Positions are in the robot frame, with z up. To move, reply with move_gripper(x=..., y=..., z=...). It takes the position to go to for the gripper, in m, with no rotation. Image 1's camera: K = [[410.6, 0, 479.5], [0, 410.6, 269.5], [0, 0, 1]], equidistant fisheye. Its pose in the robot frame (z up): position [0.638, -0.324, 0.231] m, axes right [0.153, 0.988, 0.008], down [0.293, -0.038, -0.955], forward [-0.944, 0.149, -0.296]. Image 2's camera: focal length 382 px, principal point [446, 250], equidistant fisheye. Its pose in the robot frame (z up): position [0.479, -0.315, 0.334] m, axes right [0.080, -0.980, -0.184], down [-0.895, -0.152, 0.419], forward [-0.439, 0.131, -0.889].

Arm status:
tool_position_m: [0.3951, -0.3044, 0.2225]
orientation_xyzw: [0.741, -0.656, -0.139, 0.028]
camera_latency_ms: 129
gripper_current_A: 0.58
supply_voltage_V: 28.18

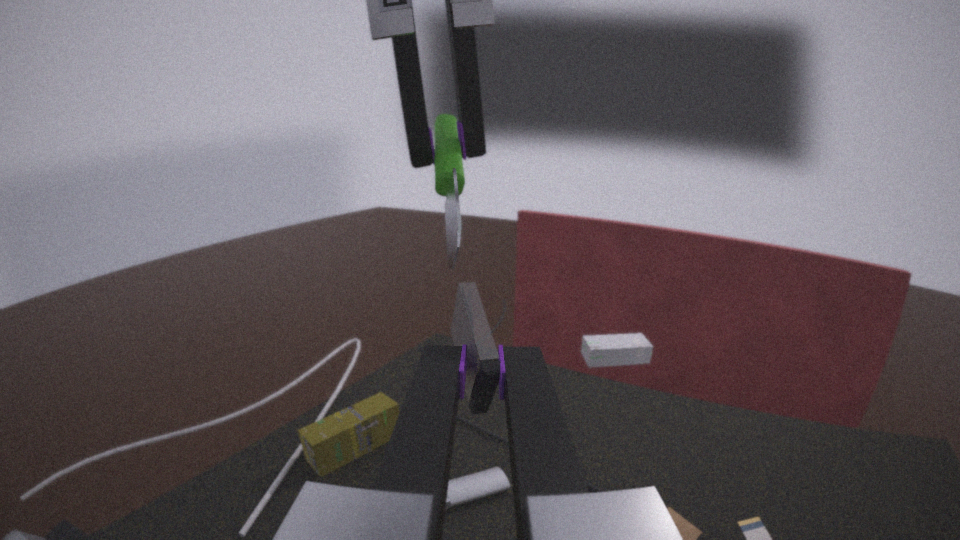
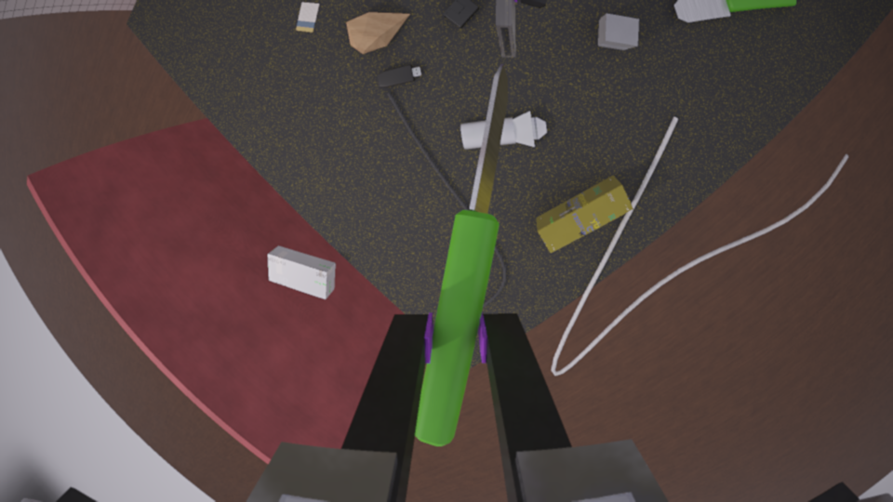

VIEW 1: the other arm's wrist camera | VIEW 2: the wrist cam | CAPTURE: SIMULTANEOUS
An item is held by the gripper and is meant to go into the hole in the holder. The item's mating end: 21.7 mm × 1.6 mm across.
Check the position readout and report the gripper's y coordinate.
-0.3044

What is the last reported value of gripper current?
0.58 A
